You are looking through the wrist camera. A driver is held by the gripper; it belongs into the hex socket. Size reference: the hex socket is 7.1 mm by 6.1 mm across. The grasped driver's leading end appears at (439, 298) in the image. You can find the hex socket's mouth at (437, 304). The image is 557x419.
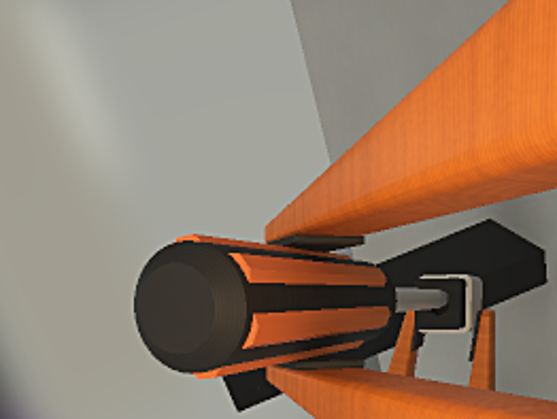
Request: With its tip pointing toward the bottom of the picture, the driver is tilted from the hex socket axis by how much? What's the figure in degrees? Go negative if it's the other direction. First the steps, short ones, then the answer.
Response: Tip at (439, 298)
50 mm back along its center line: (396, 300)
If it were straight, that would be at (396, 296)
The difference has a component of 3.7 px toward the bottom of the picture
At about 3.85 px/mm, that's 3.7 / 3.85 = 1.0 mm
Its back end leans asin(1.0 / 50) = 1° that way, so its tip points toward the top of the picture
Answer: -1
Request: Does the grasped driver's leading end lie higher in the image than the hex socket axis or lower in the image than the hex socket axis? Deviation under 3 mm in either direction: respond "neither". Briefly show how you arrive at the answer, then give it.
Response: Tip at (439, 298), hex socket at (437, 304)
Gap along the axis ≈ 0.2 mm
Pushed straight in, it lands at (439, 298)
Its miss has a component of 5.3 px toward the top of the picture
Scale that way ≈ 3.09 px/mm
Offset = 5.3 / 3.09 = 1.7 mm
Answer: neither
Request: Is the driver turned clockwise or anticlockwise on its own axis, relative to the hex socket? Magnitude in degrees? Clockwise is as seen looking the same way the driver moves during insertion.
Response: 0°
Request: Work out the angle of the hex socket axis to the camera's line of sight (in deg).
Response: 13°
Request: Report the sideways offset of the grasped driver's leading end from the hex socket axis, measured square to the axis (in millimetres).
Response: 1.9 mm
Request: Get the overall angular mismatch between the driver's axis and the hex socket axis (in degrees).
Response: 1°
